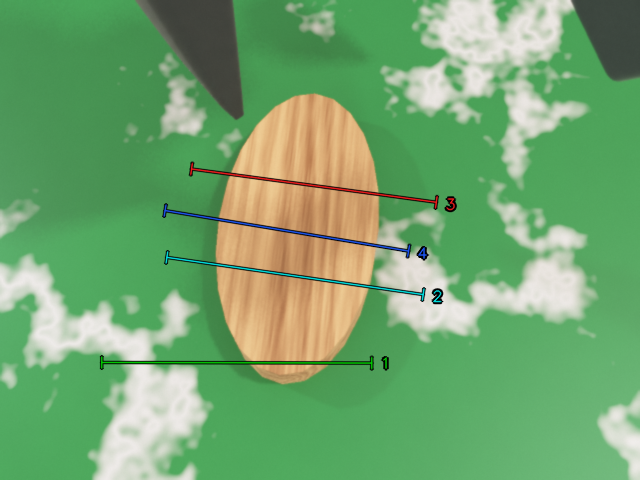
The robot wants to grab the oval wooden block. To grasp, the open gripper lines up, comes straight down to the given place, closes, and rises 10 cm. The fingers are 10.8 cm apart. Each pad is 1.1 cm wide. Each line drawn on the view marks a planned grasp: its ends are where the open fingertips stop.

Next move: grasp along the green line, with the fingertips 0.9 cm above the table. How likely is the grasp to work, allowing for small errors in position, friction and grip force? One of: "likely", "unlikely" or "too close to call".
unlikely
